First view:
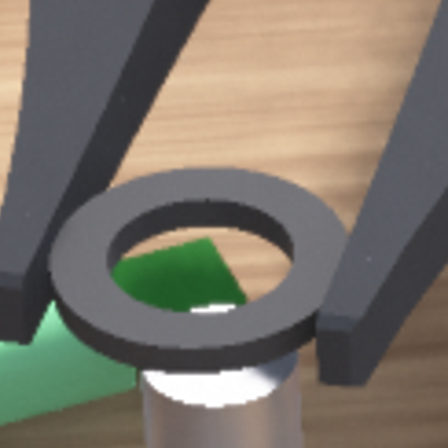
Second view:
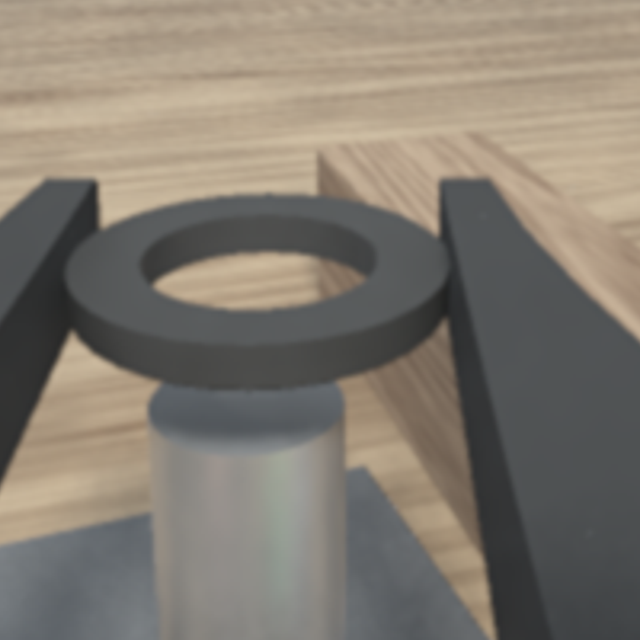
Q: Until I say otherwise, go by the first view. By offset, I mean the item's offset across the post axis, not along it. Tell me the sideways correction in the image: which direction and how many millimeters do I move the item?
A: Right, 2 mm
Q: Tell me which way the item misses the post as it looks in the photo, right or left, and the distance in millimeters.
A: Left, 2 millimeters
